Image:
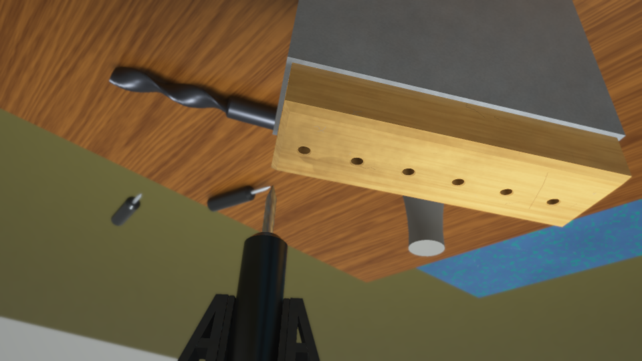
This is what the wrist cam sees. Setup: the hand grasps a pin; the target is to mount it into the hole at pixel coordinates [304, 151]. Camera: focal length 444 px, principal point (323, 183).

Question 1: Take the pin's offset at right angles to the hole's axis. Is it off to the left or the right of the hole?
left
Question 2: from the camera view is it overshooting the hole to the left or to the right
to the left
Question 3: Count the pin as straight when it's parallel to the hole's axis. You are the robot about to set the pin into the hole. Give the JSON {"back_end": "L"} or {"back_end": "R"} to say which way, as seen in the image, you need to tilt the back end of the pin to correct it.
{"back_end": "L"}
